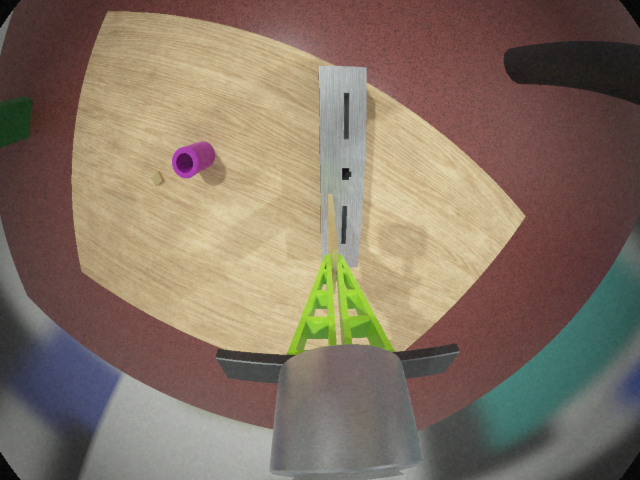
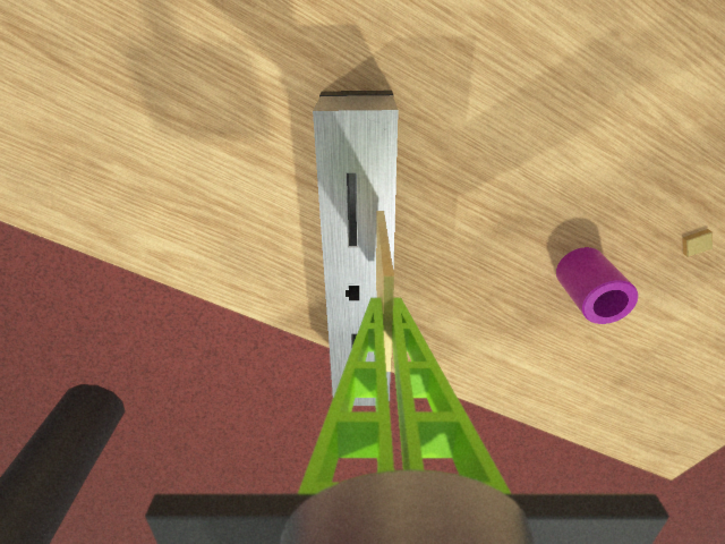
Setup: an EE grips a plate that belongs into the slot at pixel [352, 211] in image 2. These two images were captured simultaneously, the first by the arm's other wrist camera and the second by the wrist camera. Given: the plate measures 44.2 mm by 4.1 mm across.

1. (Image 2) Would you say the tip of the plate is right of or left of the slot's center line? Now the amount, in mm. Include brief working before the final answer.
Tip at [379, 247], slot at [352, 211]
Gap along the axis ≈ 10.3 mm
Pushed straight in, it lands at [379, 239]
Its miss has a component of 26.8 px right
Scale that way ≈ 1.71 px/mm
Offset = 26.8 / 1.71 = 15.7 mm
So: 15.7 mm right
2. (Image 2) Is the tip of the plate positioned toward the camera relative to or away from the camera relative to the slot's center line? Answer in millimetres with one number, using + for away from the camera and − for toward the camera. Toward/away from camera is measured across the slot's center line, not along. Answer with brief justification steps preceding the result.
Image 2: tip at [379, 247], slot at [352, 211]
Image 1: tip at [329, 214], slot at [344, 225]
Let g be the gap along the axis, d the offset away from image 2's camera, and s the offset to the right in image 2
s ≈ 15.7 mm
In image 2 it looks 19.6 mm out along the axis: 0.4 g + 0.91 d - 0.07 s = 19.6
In image 1 it looks -14.2 mm out along the axis: 0.45 g - 0.87 d - 0.18 s = -14.2
Solving: g = 10.1 mm, d = 18.3 mm
So: 18.3
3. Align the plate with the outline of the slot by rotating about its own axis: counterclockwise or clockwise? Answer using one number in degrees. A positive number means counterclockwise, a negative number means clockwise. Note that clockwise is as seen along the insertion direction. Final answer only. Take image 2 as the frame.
1
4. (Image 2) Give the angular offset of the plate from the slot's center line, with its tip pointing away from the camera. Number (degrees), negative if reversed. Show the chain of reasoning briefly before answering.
Tip at [379, 247]
50 mm back along its center line: [383, 287]
If it were straight, that would be at [383, 298]
The difference has a component of 10.2 px toward the camera
At about 1.76 px/mm, that's 10.2 / 1.76 = 5.8 mm
Its rear end leans asin(5.8 / 50) = 7° that way, so its tip points away from the camera
So: 7
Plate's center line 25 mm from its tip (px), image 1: [330, 228]
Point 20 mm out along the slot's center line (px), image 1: [345, 234]
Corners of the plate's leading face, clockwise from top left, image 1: [328, 194], [332, 194], [331, 232], [327, 232]
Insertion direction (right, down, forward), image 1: [0.00, -0.49, 0.87]
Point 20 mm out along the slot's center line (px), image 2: [351, 226]
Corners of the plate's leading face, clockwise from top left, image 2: [376, 210], [384, 210], [382, 282], [375, 282]
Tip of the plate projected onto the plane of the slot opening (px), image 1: [329, 210]
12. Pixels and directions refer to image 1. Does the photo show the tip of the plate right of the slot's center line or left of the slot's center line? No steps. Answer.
Left
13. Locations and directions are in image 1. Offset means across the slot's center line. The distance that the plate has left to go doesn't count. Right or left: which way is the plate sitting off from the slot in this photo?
left
